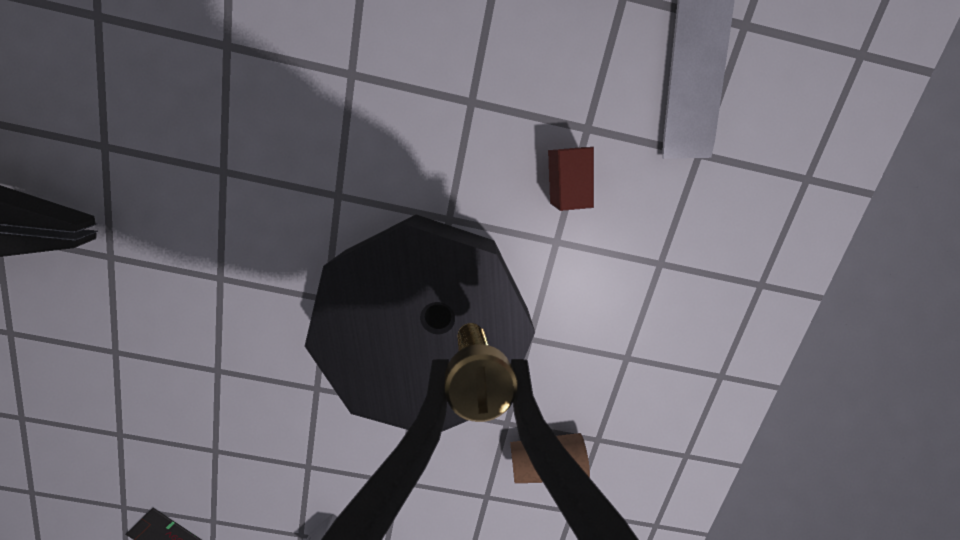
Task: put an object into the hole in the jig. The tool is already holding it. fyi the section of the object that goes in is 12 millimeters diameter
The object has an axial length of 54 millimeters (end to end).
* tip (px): (470, 335)
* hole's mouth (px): (437, 318)
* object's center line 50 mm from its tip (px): (480, 385)
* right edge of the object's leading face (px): (483, 336)
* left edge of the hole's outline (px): (424, 316)
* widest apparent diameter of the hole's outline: 27 px
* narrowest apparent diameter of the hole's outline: 25 px
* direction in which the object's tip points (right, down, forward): [-0.09, -0.16, 0.98]
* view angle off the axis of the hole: 24°
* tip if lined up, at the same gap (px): (433, 335)
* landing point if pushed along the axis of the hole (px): (471, 317)
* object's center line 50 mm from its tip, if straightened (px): (467, 403)
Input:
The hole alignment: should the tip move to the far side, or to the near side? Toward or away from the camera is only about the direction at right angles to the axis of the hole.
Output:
far side
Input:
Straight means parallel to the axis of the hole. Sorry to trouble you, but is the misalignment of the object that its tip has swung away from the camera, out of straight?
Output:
Yes
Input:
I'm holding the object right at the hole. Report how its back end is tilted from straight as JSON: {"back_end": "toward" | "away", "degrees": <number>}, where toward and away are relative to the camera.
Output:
{"back_end": "toward", "degrees": 8}
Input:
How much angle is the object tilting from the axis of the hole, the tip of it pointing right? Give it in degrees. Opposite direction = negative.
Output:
-4
